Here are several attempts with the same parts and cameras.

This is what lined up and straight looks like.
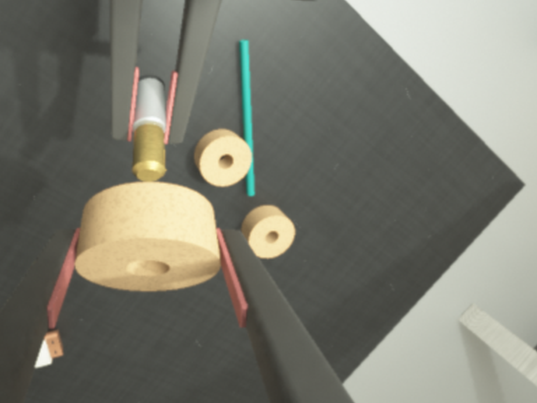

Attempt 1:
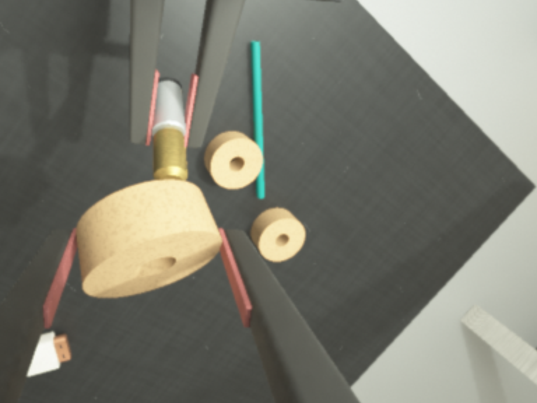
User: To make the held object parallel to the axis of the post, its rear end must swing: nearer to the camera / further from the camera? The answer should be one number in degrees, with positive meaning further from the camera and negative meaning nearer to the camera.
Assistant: -1
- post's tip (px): (170, 181)

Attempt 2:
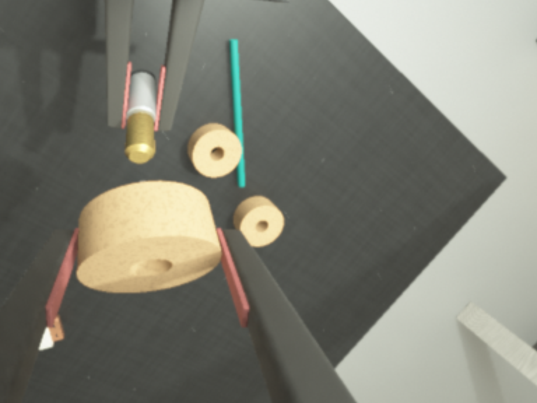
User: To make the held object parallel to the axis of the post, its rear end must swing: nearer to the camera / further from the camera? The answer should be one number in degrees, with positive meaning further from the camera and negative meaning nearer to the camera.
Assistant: 0
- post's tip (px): (139, 157)

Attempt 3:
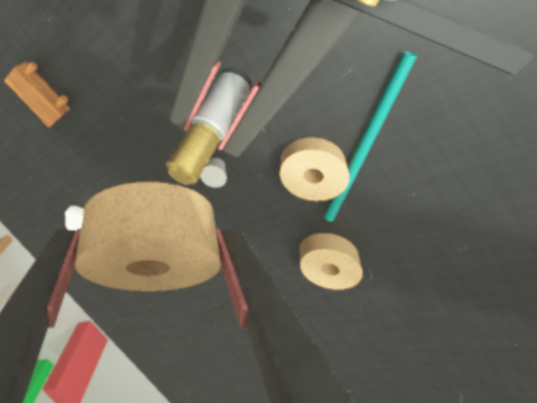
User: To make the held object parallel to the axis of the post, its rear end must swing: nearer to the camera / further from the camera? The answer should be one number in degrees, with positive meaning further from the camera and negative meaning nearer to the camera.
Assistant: 20
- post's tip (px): (178, 177)

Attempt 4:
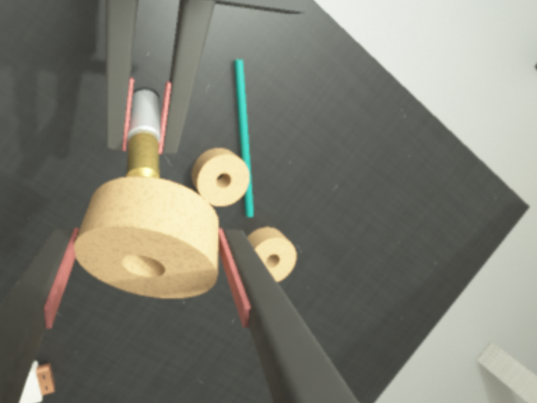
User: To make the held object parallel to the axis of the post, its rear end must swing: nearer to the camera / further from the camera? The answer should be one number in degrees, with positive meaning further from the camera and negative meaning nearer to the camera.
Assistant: 0
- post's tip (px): (142, 182)

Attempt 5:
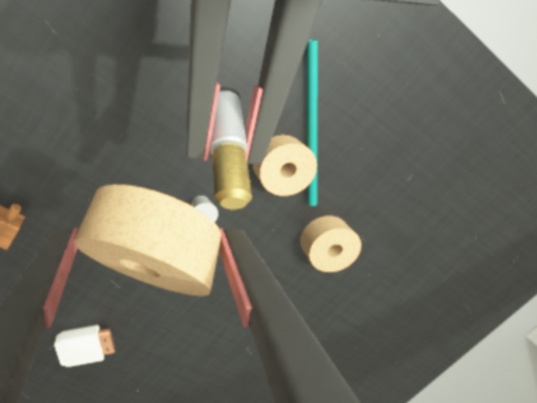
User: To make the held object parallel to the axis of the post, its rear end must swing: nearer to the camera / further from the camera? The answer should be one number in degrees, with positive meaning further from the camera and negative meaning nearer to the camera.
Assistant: -5
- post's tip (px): (233, 203)

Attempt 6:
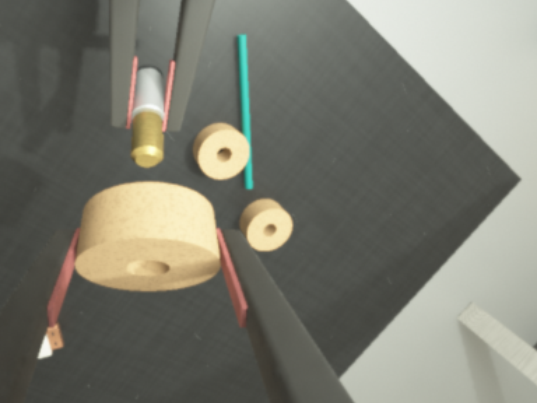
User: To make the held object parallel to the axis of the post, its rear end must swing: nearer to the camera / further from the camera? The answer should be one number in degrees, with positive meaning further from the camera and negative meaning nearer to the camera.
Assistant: 0
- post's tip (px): (146, 160)

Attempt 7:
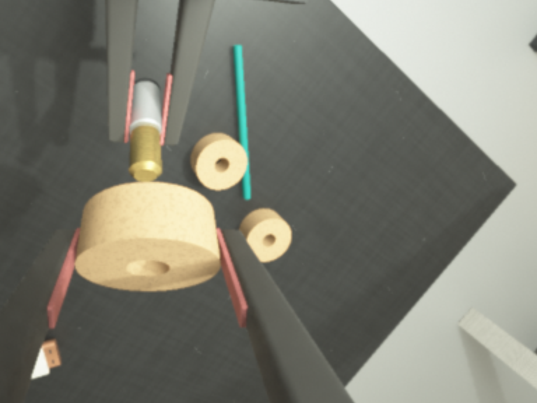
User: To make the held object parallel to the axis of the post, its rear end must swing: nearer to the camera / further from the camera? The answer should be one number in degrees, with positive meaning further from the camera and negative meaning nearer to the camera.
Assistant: -1
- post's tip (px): (145, 175)
